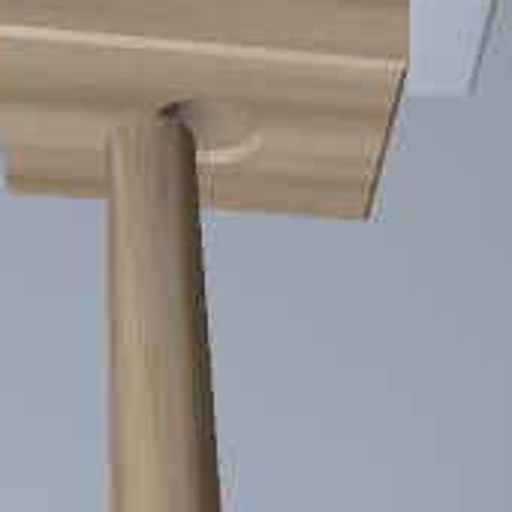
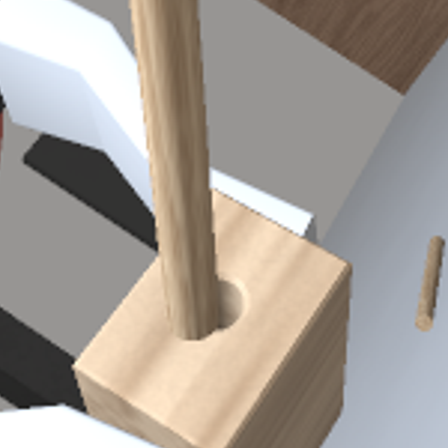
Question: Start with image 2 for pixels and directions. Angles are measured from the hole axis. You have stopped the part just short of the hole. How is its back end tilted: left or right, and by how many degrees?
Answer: Right, 2°

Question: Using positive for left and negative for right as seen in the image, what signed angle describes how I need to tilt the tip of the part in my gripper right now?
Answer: -2°

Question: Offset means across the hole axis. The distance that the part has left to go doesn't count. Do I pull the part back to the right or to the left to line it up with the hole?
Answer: right

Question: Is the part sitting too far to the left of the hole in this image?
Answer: Yes

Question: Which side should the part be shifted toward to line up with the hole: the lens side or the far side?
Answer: the far side

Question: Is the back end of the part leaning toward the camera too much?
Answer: No

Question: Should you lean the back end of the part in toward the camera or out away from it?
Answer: toward
